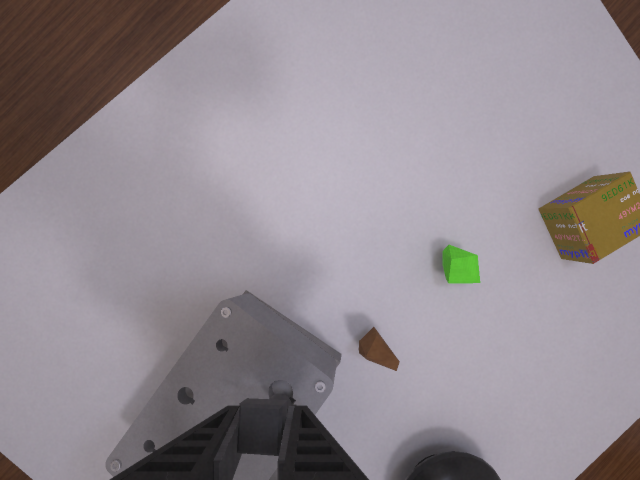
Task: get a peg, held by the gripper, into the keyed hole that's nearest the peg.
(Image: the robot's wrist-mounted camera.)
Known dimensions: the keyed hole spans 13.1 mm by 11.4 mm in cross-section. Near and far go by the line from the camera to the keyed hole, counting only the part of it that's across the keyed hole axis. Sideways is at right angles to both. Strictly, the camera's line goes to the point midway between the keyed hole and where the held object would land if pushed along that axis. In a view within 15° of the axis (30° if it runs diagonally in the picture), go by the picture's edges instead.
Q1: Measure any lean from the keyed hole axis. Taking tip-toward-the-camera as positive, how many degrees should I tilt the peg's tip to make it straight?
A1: 7 degrees
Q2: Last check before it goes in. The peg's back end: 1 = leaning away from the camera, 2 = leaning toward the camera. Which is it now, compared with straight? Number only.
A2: 2
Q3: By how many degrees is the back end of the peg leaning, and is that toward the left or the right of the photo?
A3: 6°, toward the left.
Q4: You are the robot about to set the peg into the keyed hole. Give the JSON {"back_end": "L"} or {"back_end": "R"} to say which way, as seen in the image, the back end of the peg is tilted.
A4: {"back_end": "L"}
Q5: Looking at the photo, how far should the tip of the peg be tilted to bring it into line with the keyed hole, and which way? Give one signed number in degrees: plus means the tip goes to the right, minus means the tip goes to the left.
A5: -6°
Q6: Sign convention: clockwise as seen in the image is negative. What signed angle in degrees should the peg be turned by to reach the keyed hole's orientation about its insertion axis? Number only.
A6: -36
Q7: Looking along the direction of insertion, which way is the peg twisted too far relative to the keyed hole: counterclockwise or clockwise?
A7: counterclockwise
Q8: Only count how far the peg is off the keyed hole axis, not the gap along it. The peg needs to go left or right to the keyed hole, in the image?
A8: Left
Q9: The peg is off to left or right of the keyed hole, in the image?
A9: Right
